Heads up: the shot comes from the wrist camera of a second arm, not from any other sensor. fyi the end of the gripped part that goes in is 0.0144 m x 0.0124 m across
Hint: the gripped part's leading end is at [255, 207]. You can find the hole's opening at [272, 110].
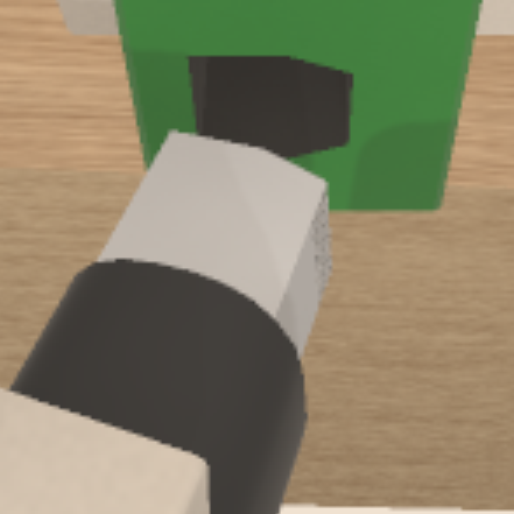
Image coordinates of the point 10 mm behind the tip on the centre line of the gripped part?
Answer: [208, 313]
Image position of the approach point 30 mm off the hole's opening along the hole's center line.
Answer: [263, 502]
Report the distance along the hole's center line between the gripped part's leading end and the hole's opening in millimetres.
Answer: 9 mm
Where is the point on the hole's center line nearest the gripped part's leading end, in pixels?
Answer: [270, 201]
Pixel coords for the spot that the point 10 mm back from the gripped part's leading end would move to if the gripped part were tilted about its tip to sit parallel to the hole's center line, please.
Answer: [251, 332]
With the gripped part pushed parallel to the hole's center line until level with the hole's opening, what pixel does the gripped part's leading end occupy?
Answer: [258, 116]
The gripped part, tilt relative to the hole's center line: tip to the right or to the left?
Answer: right
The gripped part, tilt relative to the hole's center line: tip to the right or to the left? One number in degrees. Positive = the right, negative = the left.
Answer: 18
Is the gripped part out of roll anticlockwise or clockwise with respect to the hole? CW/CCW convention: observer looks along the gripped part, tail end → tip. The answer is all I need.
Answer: anticlockwise
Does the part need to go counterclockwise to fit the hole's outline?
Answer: No
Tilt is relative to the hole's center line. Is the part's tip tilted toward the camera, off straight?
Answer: No.
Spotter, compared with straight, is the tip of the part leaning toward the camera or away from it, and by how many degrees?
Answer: Away from the camera, 10°
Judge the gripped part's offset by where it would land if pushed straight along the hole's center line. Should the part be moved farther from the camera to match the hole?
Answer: No
